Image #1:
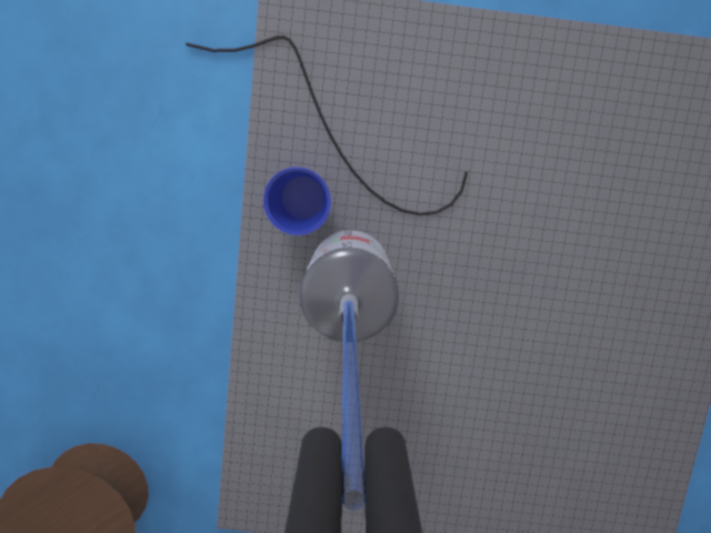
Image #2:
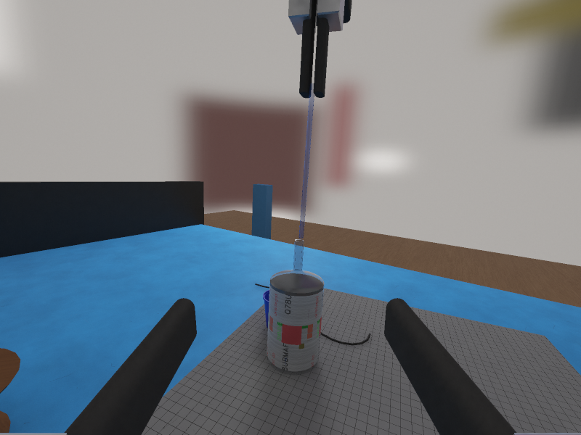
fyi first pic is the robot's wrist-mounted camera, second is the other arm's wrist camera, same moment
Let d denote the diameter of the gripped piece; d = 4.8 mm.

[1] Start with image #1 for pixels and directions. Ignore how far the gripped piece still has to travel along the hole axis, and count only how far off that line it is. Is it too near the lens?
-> Yes
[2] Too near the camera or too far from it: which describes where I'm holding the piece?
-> Too near the camera.
